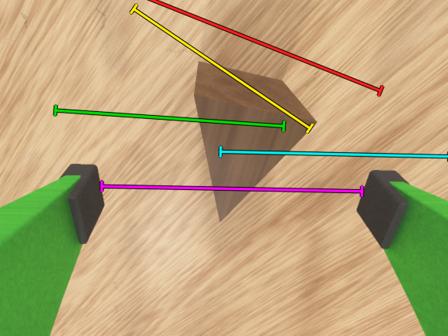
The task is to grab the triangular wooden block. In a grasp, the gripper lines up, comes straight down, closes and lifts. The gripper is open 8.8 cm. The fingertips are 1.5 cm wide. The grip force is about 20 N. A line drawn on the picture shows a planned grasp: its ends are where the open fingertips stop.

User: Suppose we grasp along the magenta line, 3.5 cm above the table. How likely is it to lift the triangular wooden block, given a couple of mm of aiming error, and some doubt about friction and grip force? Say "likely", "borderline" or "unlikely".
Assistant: likely
